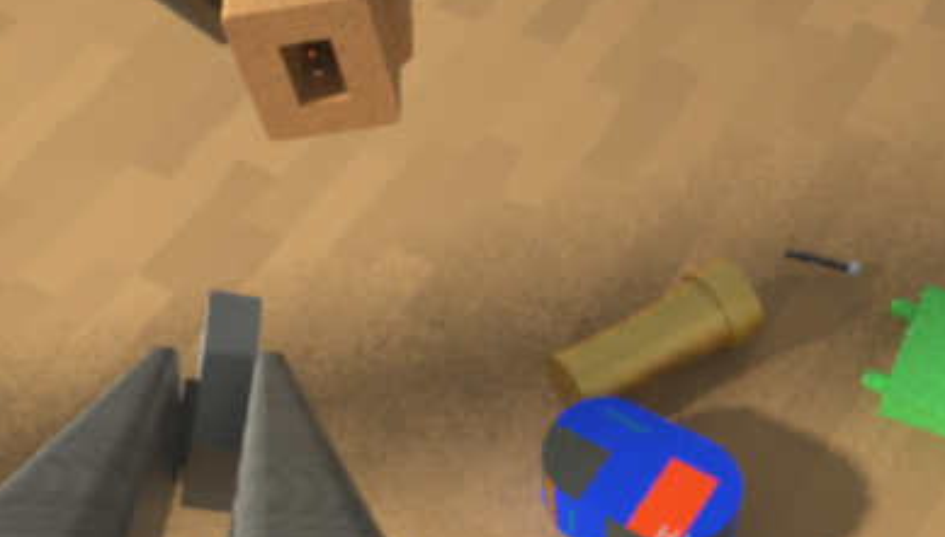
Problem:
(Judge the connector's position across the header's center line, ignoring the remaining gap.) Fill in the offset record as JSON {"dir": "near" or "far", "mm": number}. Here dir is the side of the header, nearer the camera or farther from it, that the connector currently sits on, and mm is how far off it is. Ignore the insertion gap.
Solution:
{"dir": "far", "mm": 8.4}
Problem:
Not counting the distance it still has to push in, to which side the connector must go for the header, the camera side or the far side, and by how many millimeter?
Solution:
To the camera side, 8.4 mm.
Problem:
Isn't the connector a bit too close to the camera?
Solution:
No
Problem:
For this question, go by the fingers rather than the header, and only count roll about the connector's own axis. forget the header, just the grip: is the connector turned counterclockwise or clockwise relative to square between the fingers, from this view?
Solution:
clockwise
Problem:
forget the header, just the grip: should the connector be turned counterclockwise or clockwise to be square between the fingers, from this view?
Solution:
counterclockwise
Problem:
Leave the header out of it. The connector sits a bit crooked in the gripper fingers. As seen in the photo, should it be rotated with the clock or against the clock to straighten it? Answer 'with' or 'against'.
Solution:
against
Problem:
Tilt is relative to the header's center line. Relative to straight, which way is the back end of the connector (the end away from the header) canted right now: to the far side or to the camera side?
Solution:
Camera side
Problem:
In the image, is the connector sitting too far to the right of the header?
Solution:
No
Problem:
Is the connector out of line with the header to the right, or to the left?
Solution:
left
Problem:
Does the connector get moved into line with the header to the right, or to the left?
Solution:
right
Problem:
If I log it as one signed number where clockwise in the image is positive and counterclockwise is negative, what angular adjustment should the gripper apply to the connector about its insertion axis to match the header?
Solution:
-24°
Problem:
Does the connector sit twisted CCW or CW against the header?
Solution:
It sits twisted 24° CW.
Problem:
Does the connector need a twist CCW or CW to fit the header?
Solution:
It needs a 24° twist CCW.
